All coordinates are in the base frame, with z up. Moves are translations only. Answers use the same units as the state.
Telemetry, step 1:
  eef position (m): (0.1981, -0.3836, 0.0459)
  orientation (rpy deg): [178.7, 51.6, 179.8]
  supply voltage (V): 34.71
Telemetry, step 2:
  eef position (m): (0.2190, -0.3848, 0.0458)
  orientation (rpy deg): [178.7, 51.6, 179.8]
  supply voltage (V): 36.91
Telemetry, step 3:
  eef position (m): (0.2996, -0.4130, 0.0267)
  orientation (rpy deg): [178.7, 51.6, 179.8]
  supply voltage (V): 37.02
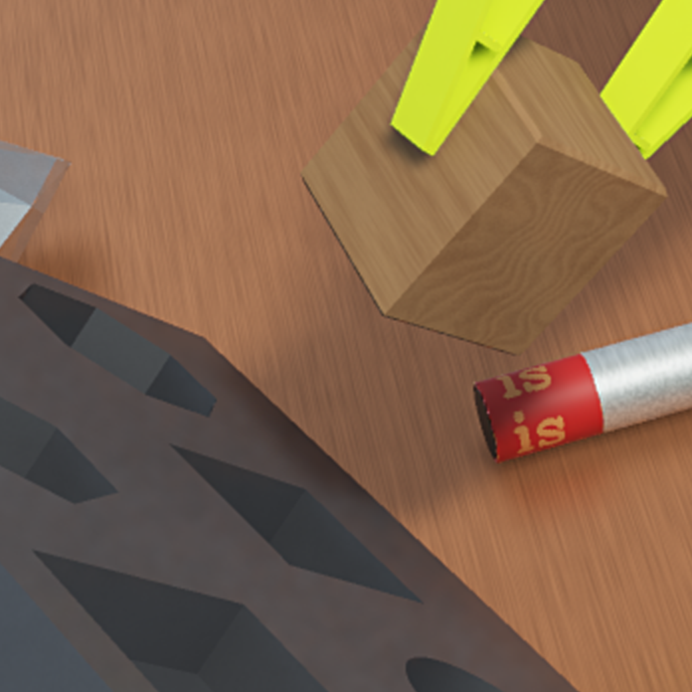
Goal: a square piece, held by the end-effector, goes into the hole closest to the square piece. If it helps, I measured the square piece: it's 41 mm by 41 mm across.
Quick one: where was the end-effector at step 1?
(0.1981, -0.3836, 0.0459)
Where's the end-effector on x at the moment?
0.2996 m
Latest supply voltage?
37.02 V
